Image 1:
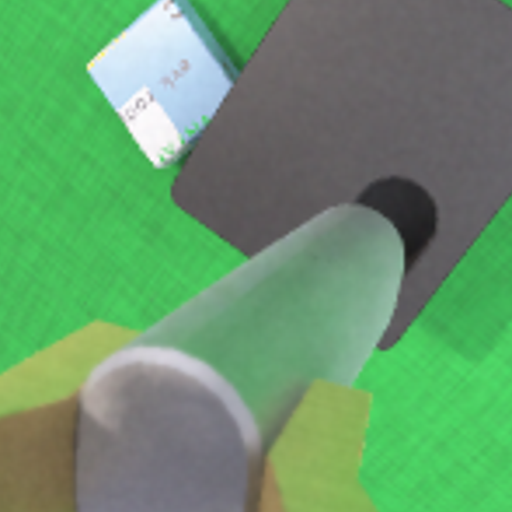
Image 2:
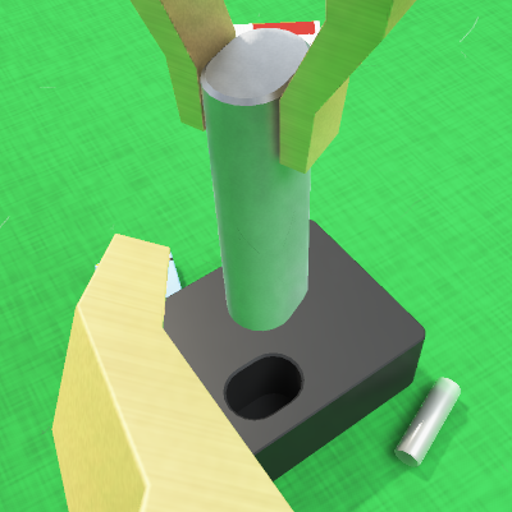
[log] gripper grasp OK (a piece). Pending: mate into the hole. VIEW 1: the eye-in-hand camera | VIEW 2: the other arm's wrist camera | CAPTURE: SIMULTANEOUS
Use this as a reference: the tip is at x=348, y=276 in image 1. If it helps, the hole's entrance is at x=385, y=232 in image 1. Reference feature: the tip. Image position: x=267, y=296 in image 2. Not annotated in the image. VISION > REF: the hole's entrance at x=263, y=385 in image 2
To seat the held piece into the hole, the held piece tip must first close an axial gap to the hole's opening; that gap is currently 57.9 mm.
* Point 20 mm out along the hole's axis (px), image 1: x=372, y=248
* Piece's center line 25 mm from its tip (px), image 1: x=317, y=309
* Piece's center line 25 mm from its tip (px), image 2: x=265, y=247
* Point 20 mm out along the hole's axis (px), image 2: x=262, y=359
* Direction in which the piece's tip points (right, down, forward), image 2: [0.04, 0.62, 0.78]
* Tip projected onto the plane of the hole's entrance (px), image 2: x=270, y=381
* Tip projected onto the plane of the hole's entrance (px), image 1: x=392, y=222
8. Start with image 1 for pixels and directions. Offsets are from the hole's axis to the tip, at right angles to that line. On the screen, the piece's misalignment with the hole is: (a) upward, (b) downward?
(a) upward
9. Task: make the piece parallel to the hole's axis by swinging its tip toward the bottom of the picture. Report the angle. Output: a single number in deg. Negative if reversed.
-1.2
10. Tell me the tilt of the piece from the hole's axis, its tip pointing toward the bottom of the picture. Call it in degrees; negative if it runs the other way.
1.2
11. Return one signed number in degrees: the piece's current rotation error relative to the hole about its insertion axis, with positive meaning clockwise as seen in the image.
-22.4
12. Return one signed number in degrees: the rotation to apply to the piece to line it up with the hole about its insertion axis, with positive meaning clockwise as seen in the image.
22.4
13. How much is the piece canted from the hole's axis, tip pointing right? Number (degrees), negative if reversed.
0.9
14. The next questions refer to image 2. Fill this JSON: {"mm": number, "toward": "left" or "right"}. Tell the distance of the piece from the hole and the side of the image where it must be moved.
{"mm": 2.7, "toward": "left"}
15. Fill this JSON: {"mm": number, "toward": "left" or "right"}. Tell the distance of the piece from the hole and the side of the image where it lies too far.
{"mm": 2.7, "toward": "right"}
